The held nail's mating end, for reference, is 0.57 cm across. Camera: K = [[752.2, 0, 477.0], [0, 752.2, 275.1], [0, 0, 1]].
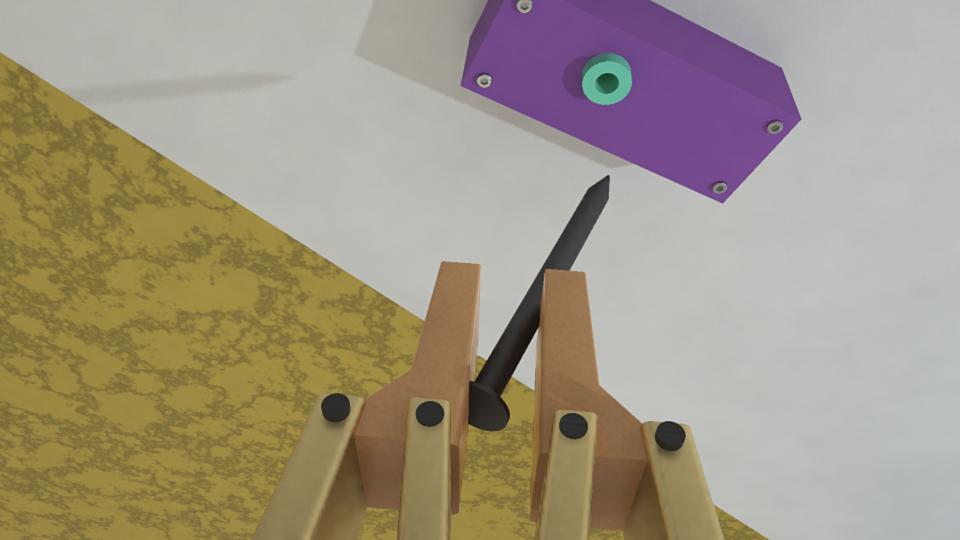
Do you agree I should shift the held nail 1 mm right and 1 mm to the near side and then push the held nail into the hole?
No. Swing the held nail's tail end 20 deg right and 5 deg to the far side, pivoting on its leading end. Then make that move, and push it straight in.
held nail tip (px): [608, 176]
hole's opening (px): [607, 83]
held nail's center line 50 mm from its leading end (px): [534, 307]
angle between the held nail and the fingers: 20 deg
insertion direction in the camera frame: [0.09, -0.71, 0.70]
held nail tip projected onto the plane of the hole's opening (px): [603, 87]
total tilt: 20 deg
